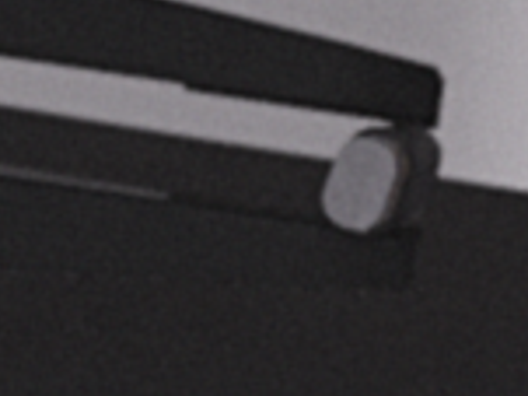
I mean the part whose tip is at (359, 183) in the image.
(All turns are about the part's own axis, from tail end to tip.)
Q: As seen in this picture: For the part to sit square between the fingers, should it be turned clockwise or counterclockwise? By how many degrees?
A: 12.4° counterclockwise

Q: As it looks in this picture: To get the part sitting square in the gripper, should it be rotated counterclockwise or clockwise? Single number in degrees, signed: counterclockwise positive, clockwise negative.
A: +12.4

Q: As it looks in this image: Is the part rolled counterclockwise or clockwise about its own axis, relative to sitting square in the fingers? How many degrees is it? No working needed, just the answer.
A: 12.4° clockwise
